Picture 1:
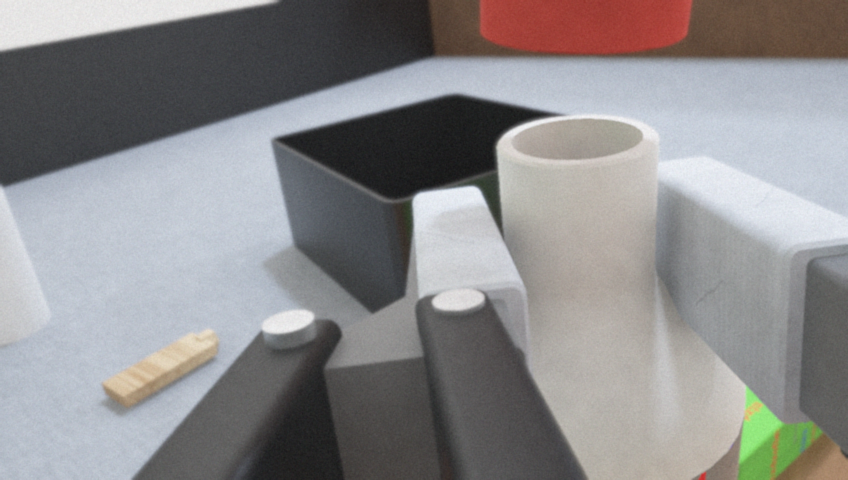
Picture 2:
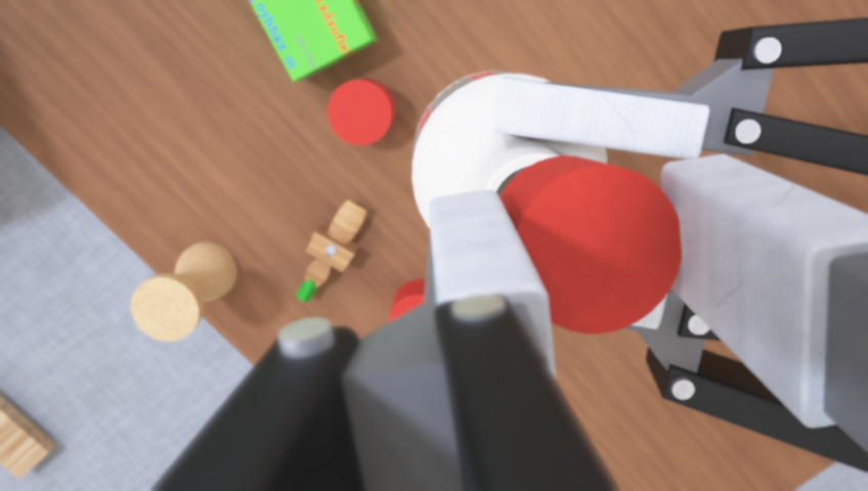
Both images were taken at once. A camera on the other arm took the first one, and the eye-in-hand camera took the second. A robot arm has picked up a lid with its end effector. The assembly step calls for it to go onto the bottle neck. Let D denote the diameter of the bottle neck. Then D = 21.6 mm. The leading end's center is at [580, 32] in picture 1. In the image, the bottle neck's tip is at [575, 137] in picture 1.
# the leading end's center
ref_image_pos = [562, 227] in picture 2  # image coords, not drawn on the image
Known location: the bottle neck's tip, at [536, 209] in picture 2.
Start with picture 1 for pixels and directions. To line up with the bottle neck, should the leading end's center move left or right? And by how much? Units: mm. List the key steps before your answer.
Leading end at [580, 32], bottle neck at [575, 137]
Gap along the axis ≈ 14.3 mm
Pushed straight on, it lands at [582, 141]
Its miss has a component of 6.5 px right
Scale that way ≈ 7.57 px/mm
Offset = 6.5 / 7.57 = 0.9 mm
=> 0.9 mm left
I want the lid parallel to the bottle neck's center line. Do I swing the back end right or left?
Left
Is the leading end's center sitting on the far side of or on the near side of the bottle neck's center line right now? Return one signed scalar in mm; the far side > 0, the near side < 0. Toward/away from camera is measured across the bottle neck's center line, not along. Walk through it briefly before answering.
Picture 1: leading end at [580, 32], bottle neck at [575, 137]
Picture 2: leading end at [562, 227], bottle neck at [536, 209]
Let g be the gap along the axis, d the offset away from picture 1's camera, and s the offset to the right in picture 1
s ≈ 0.9 mm
In picture 1 it looks 13.0 mm out along the axis: 0.95 g + 0.32 d = 13.0
In picture 2 it looks 5.2 mm out along the axis: 0.28 g - 0.83 d - 0.49 s = 5.2
Solving: g = 14.3 mm, d = -2.0 mm
=> -2.0
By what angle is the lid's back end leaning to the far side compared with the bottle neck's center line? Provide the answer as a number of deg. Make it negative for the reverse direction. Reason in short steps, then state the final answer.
If it were straight, the lid would be seen about 80° from end-on
It's seen about 79° from end-on
Its back end leans 80 - 79 = 1° to the near side, so its leading end points to the far side
=> -1
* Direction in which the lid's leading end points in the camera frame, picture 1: [0.03, 0.88, 0.47]
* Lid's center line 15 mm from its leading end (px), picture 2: [587, 244]
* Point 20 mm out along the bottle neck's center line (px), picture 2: [557, 236]
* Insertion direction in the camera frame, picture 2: [-0.03, -0.27, 0.96]
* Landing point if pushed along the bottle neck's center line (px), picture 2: [547, 209]
